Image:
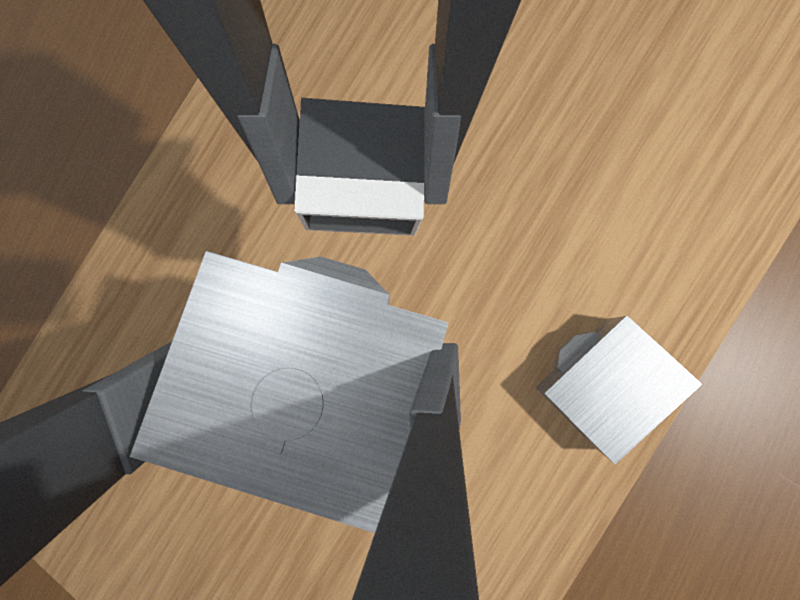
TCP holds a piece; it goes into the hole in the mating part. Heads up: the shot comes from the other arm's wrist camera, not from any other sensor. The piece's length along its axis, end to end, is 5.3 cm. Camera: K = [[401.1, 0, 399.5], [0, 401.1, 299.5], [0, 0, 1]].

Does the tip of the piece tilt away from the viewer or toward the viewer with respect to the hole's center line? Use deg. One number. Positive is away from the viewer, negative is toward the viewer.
0.0

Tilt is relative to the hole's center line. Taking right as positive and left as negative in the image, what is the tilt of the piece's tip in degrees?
15.0°

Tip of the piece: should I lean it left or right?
Left.

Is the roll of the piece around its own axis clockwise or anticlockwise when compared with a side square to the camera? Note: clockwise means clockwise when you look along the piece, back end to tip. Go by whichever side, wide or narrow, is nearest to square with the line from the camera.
anticlockwise

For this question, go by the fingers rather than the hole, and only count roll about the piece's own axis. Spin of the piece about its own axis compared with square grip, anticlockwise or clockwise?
clockwise

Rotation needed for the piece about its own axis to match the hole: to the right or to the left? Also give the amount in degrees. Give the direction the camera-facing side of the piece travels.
4.5° right

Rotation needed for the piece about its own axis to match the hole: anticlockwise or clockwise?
clockwise

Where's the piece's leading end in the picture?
(344, 265)

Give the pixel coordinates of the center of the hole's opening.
(360, 225)

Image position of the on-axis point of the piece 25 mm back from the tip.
(313, 361)

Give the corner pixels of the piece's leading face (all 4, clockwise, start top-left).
(320, 256), (365, 269), (367, 273), (324, 261)

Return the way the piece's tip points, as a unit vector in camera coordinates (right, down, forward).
[0.28, -0.95, 0.13]

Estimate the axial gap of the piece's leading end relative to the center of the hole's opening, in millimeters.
11

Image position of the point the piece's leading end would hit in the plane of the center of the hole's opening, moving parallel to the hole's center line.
(346, 224)

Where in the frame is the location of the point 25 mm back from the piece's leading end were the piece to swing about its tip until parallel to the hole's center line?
(340, 365)
